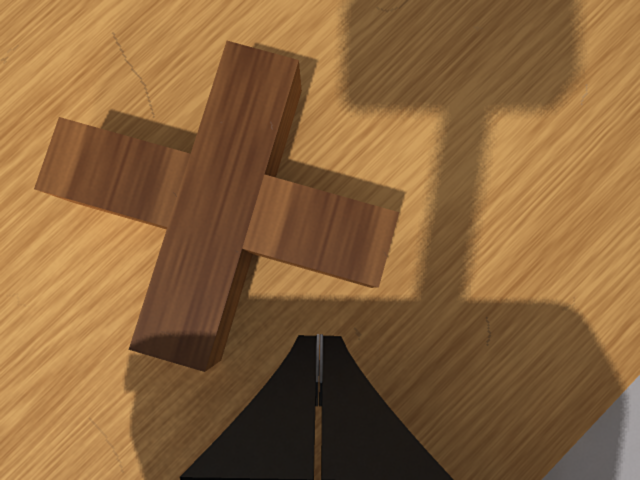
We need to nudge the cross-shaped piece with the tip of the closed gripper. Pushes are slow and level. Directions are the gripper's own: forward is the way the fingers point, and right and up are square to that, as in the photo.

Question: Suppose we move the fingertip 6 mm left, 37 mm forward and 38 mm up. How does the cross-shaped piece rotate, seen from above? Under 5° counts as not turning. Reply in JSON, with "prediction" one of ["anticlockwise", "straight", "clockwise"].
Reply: {"prediction": "anticlockwise"}

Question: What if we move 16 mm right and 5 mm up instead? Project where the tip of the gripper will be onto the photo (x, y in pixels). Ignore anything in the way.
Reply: [382, 336]

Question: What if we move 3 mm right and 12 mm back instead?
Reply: [330, 384]

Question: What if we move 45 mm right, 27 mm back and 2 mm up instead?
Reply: [520, 437]
